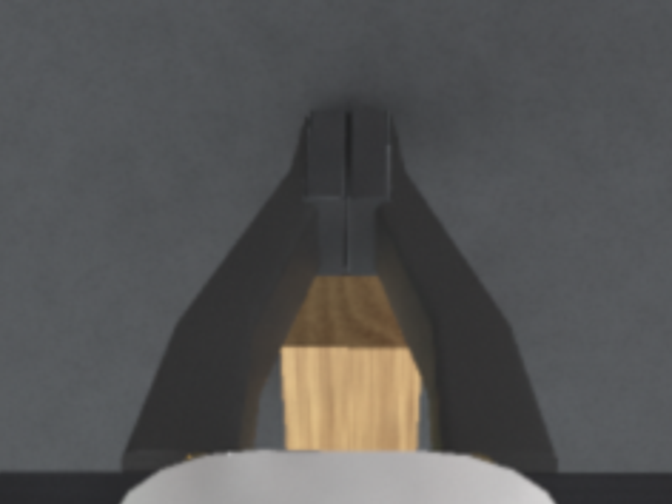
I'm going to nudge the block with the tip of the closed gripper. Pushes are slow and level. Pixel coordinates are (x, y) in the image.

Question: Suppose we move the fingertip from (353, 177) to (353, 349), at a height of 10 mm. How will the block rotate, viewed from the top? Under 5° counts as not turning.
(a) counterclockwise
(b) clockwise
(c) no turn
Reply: c
